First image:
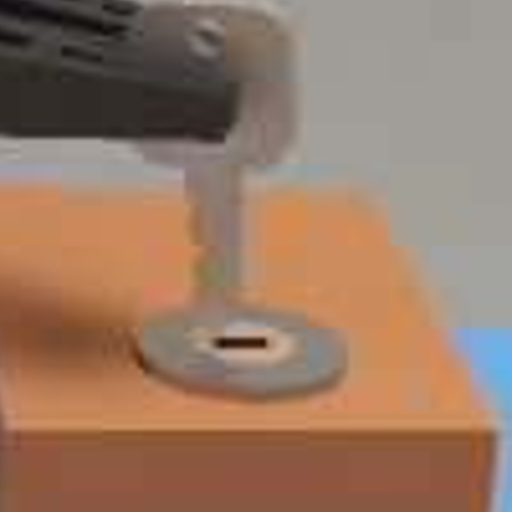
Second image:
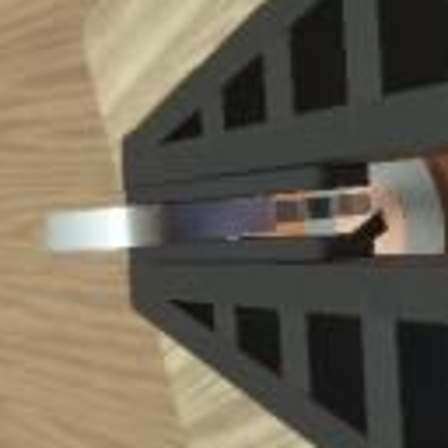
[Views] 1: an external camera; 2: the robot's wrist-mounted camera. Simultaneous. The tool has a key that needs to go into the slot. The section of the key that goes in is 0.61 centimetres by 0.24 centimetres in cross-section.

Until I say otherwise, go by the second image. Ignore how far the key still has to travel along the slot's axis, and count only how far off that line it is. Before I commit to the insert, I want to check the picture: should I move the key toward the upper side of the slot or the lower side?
Move it toward the lower side in the picture.

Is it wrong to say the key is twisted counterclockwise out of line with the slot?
Yes

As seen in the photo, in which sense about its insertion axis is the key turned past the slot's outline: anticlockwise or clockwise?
clockwise

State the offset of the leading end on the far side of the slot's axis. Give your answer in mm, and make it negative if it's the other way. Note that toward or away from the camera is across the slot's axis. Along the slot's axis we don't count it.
-2

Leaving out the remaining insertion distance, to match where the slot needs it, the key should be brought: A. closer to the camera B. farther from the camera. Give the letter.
B

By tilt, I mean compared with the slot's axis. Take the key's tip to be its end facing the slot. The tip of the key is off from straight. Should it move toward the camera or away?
toward

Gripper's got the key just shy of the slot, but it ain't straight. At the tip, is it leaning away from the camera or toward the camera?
Away

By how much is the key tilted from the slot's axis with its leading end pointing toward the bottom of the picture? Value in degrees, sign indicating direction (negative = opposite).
-1

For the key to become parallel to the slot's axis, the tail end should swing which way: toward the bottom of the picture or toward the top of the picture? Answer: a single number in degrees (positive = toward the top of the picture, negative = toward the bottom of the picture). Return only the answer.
1

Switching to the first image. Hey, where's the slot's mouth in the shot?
[241, 343]

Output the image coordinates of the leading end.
[217, 331]

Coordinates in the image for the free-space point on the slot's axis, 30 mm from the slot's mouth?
[262, 93]

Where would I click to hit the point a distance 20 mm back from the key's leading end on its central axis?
[212, 162]

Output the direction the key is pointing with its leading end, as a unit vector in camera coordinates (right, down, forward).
[0.05, 0.94, 0.34]

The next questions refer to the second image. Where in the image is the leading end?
[364, 203]

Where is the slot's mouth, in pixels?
[369, 231]

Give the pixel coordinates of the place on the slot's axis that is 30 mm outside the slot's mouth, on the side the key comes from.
[145, 249]

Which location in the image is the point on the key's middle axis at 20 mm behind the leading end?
[230, 216]

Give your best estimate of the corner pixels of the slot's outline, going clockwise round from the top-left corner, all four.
[350, 232], [381, 208], [389, 229], [357, 253]

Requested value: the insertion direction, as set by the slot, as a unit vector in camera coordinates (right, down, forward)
[0.85, -0.07, 0.53]

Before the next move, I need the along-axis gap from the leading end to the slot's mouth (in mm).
2

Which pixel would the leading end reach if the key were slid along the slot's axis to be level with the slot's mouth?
[380, 202]

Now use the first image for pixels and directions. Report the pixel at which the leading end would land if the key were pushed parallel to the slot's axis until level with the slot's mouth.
[215, 350]

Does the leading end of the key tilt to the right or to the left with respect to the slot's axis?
Right

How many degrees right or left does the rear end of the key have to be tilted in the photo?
6° right.
